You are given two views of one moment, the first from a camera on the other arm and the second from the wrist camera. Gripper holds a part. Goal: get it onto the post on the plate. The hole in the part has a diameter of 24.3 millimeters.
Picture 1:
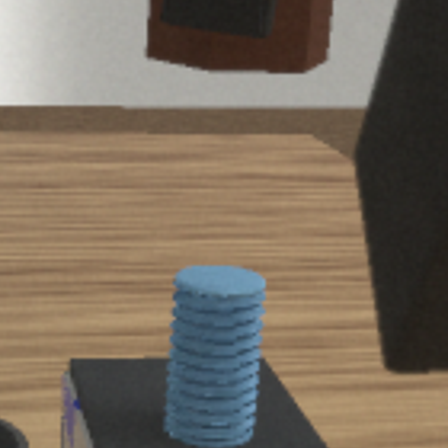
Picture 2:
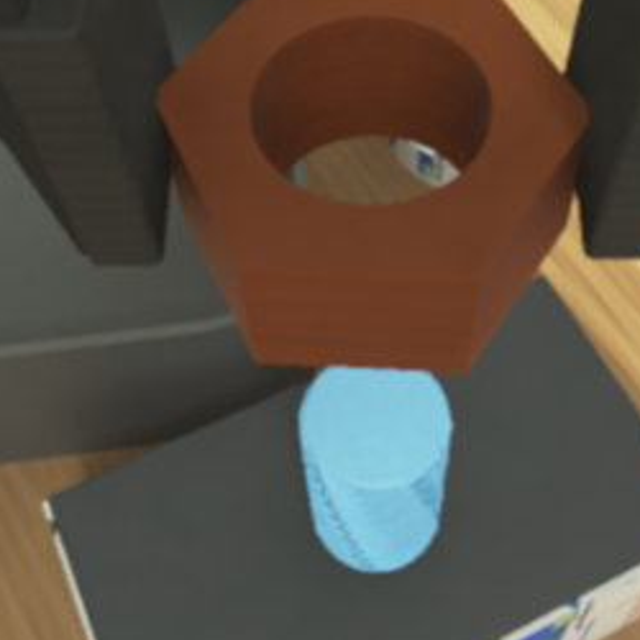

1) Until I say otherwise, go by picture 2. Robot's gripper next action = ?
It's lined up and straight, so push it straight on.
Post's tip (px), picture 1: (220, 277)
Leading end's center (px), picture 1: (237, 60)
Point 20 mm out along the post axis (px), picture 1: (226, 200)
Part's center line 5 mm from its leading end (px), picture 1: (238, 38)
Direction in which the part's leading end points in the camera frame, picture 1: [-0.04, 0.94, 0.33]
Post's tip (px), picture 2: (375, 416)
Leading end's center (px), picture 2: (372, 219)
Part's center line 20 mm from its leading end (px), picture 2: (370, 107)
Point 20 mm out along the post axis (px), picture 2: (374, 356)
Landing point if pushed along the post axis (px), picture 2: (375, 415)
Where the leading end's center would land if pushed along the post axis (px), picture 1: (220, 277)
